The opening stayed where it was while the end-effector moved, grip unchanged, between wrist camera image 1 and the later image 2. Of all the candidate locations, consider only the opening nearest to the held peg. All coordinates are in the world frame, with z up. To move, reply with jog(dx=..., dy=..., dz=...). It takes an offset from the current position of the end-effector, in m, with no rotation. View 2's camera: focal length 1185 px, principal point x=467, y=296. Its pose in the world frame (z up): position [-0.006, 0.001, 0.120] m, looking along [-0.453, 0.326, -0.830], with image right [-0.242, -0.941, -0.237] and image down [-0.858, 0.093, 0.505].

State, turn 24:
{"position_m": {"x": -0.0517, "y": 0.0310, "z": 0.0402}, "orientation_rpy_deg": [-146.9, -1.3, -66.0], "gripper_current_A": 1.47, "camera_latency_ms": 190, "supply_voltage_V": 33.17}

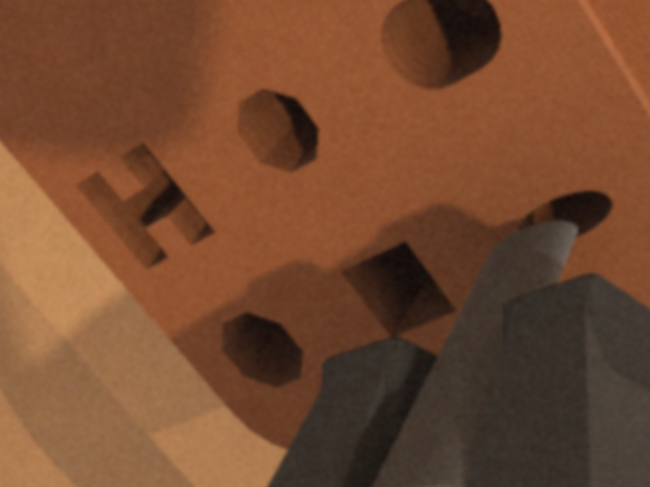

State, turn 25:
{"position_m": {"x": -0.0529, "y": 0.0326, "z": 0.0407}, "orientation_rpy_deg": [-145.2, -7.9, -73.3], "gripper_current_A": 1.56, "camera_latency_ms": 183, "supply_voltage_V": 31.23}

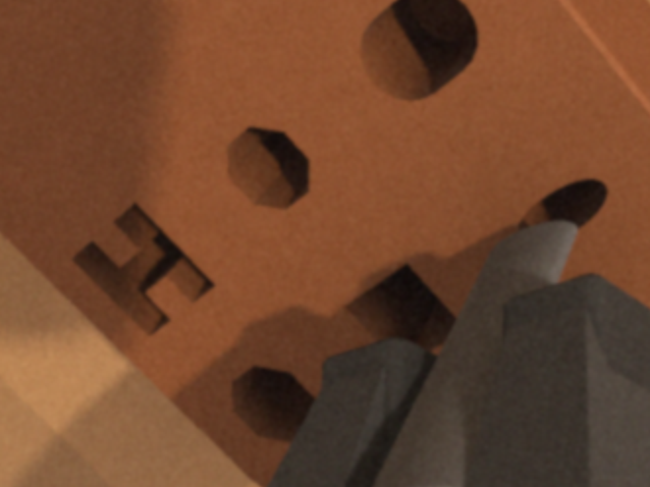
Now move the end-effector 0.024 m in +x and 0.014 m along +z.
jog(dx=0.0240, dy=0.0000, dz=0.0140)
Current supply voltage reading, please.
31.23 V
